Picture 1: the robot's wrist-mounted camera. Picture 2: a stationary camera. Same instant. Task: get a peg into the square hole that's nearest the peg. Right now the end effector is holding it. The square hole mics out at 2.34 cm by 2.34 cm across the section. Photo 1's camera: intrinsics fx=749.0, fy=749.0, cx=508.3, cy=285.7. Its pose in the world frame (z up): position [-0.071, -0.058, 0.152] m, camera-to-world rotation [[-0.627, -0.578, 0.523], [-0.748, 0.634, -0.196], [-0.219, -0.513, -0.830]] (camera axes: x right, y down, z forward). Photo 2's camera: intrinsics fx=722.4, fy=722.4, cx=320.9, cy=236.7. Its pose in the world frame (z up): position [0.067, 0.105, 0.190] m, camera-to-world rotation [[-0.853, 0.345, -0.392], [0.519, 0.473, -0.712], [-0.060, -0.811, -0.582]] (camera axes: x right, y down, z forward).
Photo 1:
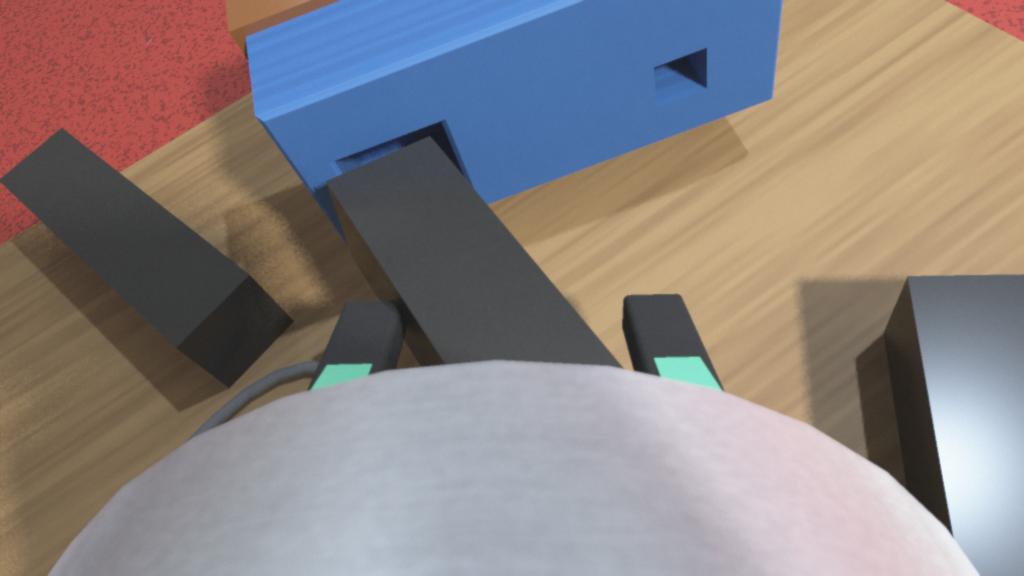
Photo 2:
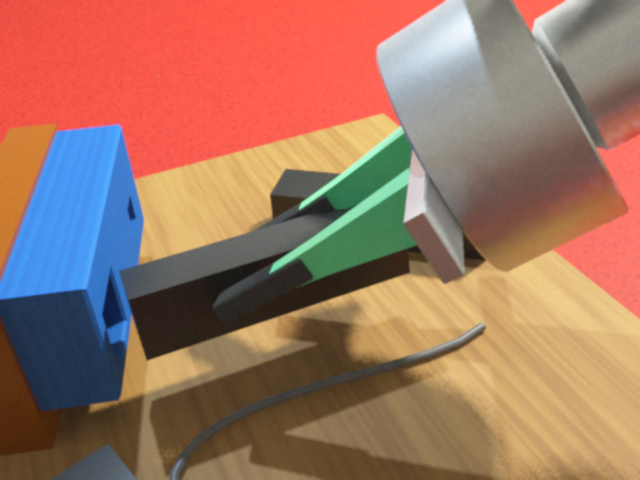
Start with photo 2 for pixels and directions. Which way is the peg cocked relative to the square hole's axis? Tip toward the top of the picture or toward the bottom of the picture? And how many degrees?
down, 10 degrees
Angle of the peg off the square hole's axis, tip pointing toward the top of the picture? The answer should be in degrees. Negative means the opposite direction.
-10
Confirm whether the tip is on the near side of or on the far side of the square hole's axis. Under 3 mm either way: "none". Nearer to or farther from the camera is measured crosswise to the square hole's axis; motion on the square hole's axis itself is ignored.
near side
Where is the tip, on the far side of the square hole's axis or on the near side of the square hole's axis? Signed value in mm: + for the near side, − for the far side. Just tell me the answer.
6
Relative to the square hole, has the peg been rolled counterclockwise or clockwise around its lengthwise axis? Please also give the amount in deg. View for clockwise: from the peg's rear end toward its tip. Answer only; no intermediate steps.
clockwise, 11 degrees
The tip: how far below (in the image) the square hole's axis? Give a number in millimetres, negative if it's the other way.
0
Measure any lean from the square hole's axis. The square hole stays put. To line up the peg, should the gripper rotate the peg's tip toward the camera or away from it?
Rotate the tip 12° away from the camera.
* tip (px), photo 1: [389, 198]
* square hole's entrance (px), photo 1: [407, 180]
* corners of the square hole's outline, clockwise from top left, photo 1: [335, 164], [442, 124], [472, 195], [376, 230]
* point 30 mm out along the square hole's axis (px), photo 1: [437, 289]
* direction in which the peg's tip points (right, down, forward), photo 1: [-0.51, -0.66, 0.55]
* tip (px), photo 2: [132, 314]
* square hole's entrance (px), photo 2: [115, 318]
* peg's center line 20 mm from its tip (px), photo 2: [192, 296]
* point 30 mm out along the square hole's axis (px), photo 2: [206, 306]
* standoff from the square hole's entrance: 7 mm
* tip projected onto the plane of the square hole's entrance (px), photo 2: [111, 317]
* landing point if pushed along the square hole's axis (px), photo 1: [383, 176]
